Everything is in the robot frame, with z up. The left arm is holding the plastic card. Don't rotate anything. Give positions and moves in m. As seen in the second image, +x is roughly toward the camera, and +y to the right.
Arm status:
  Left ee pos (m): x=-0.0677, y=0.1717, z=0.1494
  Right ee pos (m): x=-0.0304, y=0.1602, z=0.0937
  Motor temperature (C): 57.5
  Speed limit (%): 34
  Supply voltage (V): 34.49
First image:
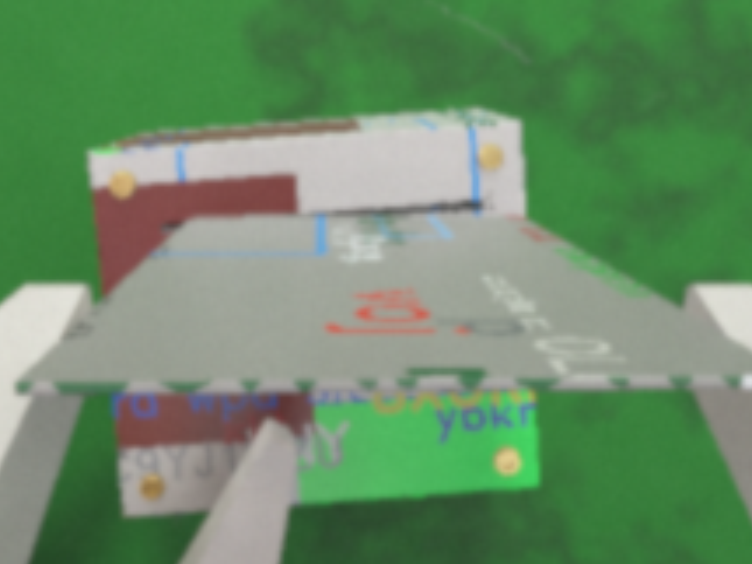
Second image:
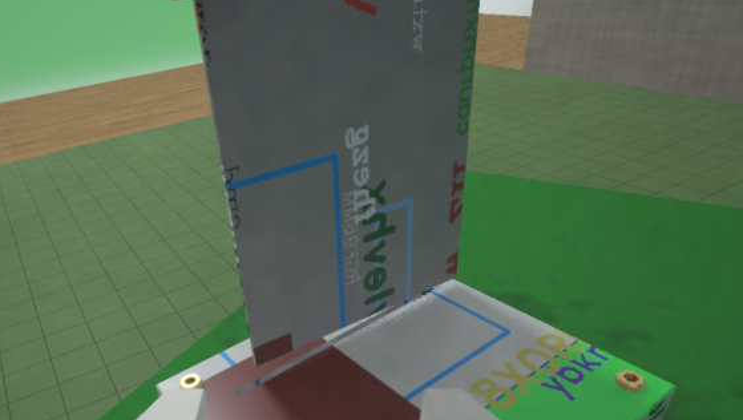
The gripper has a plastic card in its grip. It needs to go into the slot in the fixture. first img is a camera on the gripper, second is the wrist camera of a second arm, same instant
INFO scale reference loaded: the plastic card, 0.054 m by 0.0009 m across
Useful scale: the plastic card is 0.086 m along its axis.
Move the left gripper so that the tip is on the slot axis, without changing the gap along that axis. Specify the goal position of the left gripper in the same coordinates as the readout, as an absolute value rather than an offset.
x=-0.0647, y=0.1670, z=0.1494

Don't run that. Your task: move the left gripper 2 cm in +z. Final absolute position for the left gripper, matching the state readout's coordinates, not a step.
x=-0.0677, y=0.1717, z=0.1694
